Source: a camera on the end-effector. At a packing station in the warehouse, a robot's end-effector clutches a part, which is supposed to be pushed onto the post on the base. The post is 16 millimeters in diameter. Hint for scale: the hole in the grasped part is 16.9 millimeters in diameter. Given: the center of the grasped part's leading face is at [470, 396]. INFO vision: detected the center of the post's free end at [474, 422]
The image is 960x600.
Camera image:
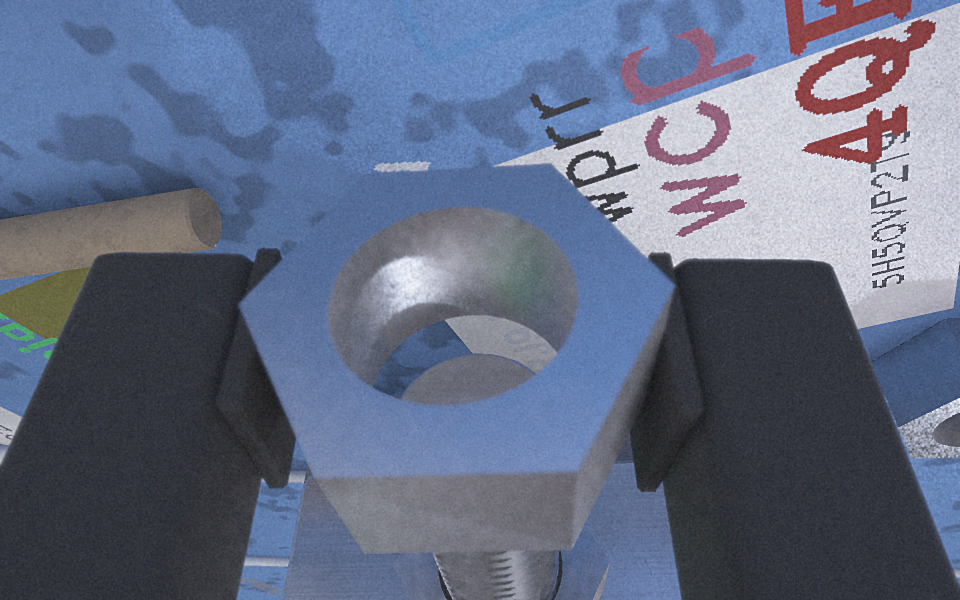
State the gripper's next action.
It's lined up and straight, so guide it straight on.
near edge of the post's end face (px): [488, 500]
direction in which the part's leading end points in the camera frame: [0.08, 0.62, 0.78]
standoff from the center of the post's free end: 5 mm
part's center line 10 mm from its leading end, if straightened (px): [457, 326]
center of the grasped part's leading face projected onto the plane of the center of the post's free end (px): [475, 424]
